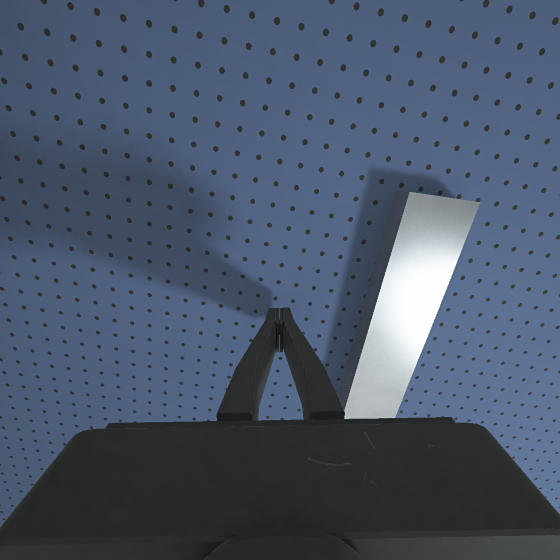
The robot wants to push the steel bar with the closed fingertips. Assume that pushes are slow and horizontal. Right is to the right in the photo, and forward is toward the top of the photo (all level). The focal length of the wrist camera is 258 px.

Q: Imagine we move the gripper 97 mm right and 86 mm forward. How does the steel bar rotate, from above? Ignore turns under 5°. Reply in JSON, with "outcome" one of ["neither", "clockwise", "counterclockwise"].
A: {"outcome": "clockwise"}

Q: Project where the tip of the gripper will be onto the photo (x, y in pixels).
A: (439, 196)

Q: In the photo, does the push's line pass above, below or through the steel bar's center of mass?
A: Above it
